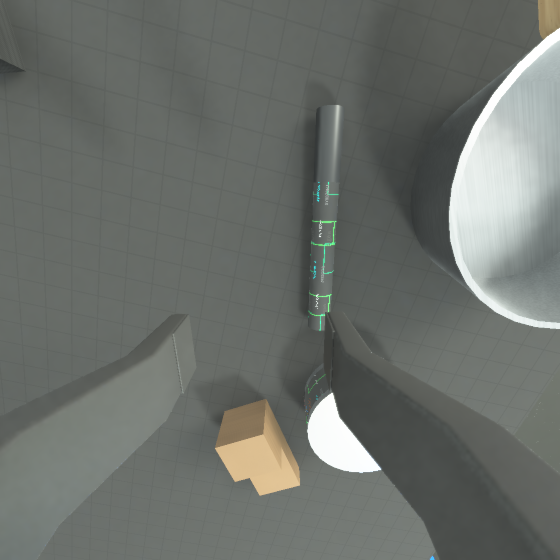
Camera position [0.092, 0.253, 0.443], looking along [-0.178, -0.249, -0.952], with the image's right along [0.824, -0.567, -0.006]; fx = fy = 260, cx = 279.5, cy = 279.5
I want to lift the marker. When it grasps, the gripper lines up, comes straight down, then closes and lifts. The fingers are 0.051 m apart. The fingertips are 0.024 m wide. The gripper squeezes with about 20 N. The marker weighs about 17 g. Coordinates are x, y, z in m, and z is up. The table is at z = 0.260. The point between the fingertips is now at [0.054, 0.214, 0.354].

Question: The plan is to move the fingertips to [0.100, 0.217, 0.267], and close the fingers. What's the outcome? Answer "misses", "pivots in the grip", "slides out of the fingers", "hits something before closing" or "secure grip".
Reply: secure grip

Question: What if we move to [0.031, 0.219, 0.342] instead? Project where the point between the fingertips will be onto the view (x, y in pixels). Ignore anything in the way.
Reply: [212, 345]

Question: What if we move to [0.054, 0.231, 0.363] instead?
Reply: [226, 318]

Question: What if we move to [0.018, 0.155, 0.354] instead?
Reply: [270, 469]

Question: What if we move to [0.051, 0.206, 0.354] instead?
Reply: [264, 360]
